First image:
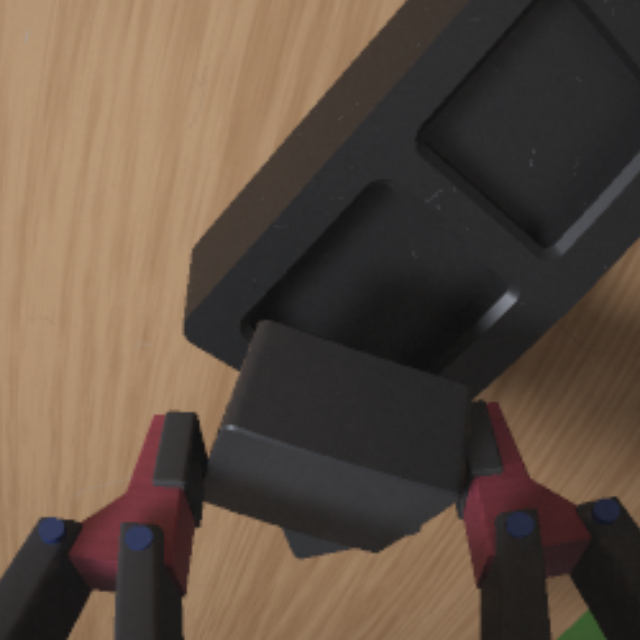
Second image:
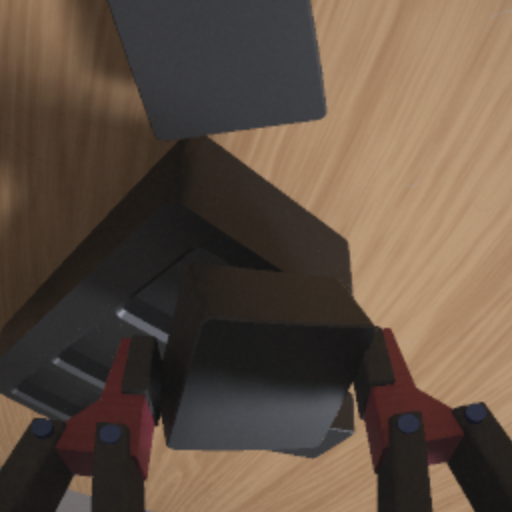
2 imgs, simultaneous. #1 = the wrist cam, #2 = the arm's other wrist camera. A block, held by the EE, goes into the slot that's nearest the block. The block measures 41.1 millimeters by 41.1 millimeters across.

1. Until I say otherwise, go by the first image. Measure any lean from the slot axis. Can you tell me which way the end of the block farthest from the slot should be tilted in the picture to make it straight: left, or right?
Right

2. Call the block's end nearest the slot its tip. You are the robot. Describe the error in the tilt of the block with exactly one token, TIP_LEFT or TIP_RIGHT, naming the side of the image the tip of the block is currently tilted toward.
TIP_RIGHT

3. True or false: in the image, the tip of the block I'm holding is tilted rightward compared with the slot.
True

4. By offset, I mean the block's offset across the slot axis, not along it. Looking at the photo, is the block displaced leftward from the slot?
Yes

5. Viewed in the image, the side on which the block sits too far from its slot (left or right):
Left

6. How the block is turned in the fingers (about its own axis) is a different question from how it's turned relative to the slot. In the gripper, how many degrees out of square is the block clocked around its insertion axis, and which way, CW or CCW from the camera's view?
18° CW

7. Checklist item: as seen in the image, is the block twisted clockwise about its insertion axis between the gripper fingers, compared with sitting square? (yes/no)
Yes

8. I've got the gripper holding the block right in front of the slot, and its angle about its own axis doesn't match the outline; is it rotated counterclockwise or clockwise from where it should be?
It's rotated 24° counterclockwise from where it should be.

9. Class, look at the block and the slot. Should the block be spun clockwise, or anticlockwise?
clockwise

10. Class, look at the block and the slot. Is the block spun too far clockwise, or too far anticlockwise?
anticlockwise

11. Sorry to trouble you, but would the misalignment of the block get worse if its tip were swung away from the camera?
No

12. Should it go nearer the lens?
Yes

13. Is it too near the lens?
No

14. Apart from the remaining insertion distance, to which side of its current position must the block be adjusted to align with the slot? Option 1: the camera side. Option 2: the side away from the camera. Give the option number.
1
